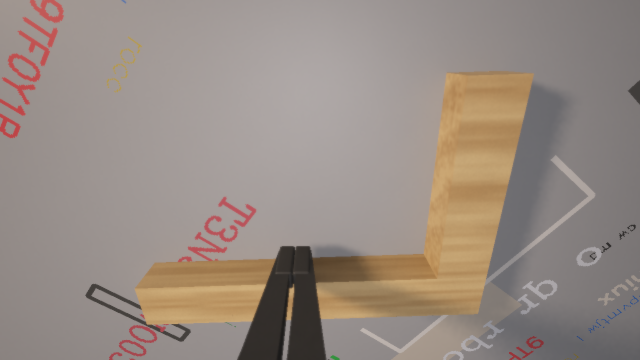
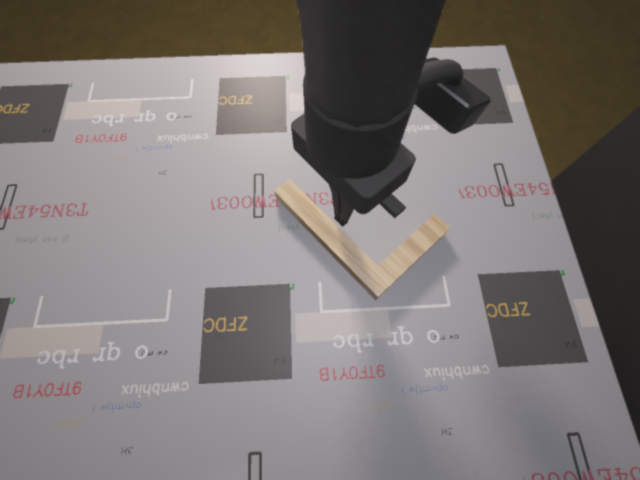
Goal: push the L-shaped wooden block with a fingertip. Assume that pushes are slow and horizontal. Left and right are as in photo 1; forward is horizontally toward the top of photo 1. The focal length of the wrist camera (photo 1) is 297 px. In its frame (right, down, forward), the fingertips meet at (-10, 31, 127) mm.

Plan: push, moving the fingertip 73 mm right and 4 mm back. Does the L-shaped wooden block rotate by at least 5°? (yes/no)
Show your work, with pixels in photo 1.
The push goes from (295, 253) to (463, 260).
In photo 1, it goes mostly right.
The center of mass is at (361, 253).
The push's line passes through the center of mass.
Pushing right, through the center of mass, slides it with almost no turn.
Answer: no

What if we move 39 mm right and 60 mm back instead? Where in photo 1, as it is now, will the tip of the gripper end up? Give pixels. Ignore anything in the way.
(376, 350)

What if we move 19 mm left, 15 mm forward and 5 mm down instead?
(251, 216)
